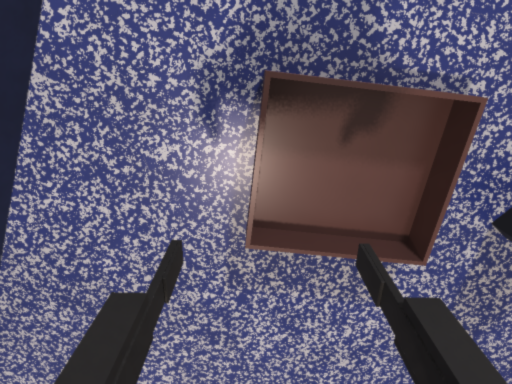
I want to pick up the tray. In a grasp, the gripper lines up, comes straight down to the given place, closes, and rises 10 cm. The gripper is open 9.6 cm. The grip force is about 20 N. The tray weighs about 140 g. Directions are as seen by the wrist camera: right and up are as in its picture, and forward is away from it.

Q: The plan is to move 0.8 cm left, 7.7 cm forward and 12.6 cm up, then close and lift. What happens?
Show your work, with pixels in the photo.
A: Open fingertips: (194, 73) and (315, 76)
Their height above the table: 0.9 cm
Way in: a finger hits the tray at (322, 77).
Answer: A finger hits the tray on the way in.

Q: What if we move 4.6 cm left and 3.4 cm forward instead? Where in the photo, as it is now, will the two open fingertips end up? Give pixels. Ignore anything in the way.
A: (125, 241) and (271, 244)

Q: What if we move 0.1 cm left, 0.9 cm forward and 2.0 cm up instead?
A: (185, 213) and (350, 217)

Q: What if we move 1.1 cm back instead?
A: (177, 255) and (363, 258)

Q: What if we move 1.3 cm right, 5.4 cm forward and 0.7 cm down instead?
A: (217, 247) and (351, 249)
